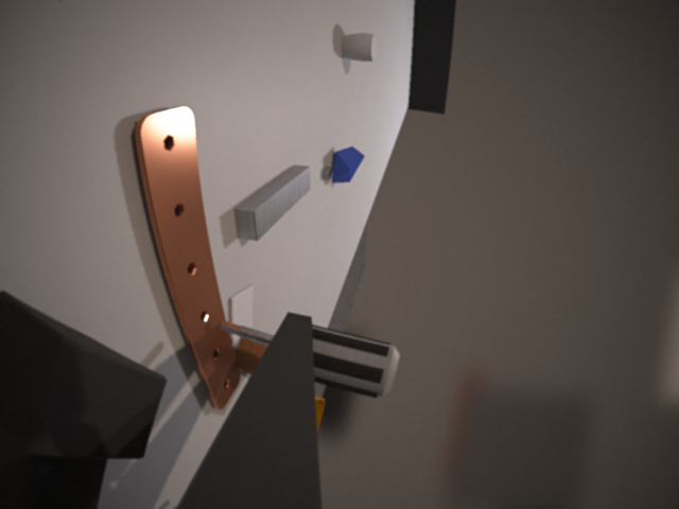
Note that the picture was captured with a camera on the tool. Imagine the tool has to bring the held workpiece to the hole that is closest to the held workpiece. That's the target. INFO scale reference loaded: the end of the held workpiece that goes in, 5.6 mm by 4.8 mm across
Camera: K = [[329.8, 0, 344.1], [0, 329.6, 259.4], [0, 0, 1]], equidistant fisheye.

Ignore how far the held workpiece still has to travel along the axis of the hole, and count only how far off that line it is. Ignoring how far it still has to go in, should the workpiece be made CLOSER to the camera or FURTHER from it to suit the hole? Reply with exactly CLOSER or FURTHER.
FURTHER
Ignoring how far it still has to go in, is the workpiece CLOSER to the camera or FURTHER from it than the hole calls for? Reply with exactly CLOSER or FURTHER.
CLOSER
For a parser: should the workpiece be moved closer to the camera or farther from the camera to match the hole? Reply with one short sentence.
It should be moved farther from the camera.
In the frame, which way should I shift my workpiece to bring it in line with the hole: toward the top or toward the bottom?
top
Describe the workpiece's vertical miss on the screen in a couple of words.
Too far down
